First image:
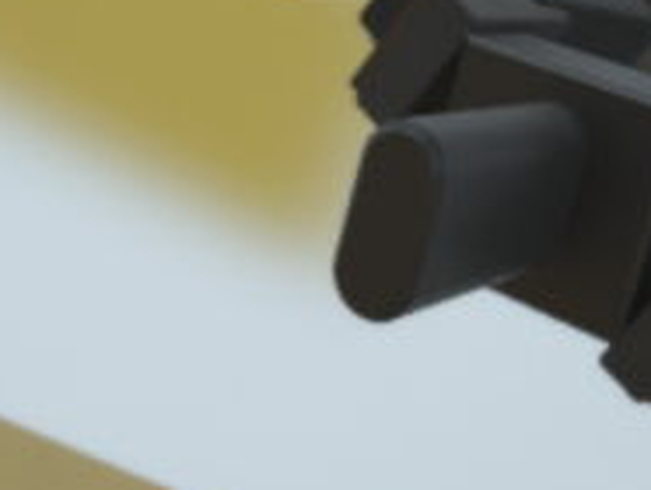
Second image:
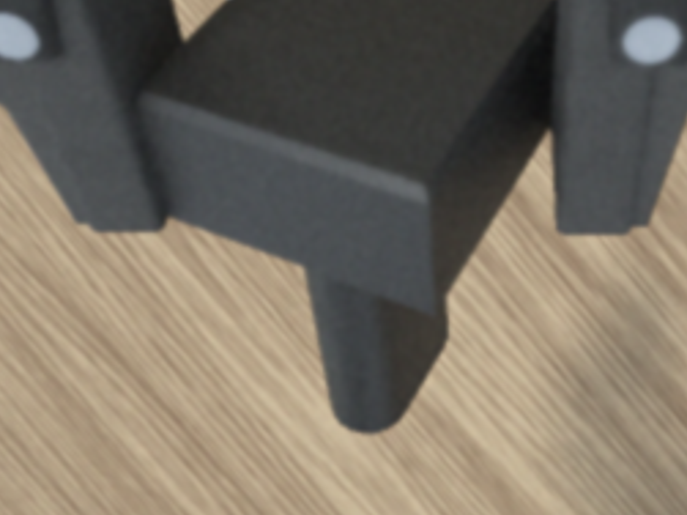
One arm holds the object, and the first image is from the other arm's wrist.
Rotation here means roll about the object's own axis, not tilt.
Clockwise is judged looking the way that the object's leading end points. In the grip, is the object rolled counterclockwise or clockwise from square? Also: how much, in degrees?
clockwise, 24.3°
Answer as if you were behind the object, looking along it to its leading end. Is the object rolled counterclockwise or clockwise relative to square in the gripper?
clockwise
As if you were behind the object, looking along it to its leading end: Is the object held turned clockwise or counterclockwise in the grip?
clockwise
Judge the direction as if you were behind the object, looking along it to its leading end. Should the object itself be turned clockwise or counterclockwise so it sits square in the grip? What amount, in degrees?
counterclockwise, 24.3°
